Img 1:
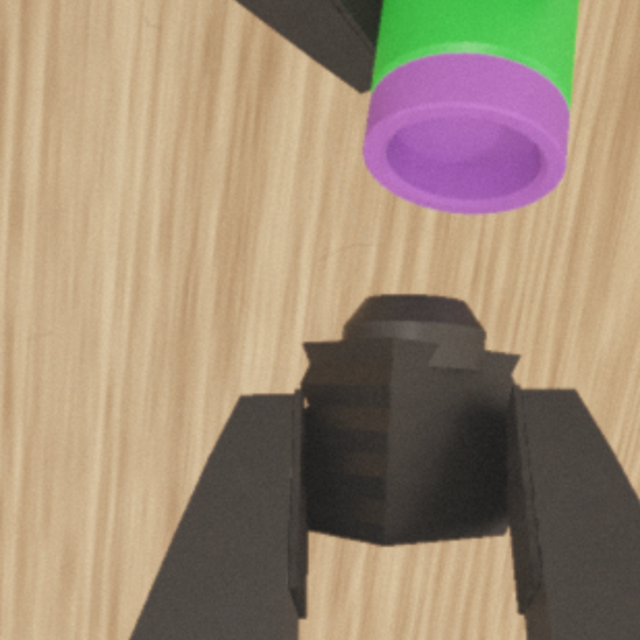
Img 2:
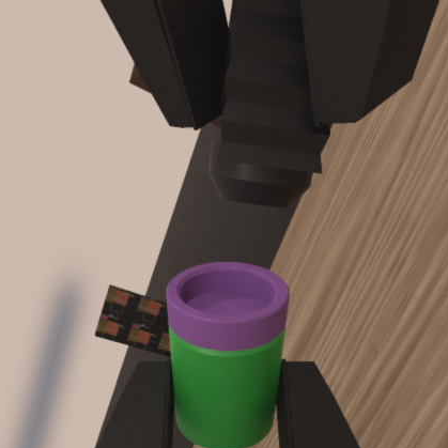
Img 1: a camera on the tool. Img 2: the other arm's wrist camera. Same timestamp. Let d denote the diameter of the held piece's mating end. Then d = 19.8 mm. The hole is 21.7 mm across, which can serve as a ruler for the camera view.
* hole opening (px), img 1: [462, 166]
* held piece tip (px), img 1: [415, 301]
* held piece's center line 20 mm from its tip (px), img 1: [409, 446]
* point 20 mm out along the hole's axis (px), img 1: [447, 300]
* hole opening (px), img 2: [227, 288]
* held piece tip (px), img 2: [255, 201]
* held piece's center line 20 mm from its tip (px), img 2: [274, 79]
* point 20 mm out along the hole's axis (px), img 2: [229, 197]
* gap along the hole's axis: 19 mm
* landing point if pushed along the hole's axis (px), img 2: [250, 289]
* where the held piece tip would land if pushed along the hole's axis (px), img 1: [431, 174]

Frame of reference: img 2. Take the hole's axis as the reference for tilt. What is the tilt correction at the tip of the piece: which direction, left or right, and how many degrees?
Right, 6°

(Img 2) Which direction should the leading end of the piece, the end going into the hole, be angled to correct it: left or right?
right

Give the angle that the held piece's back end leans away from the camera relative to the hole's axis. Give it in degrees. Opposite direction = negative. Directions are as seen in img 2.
13

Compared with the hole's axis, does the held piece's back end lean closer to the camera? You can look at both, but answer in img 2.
no

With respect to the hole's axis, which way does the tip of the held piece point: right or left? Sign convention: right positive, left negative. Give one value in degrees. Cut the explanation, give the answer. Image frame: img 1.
-4
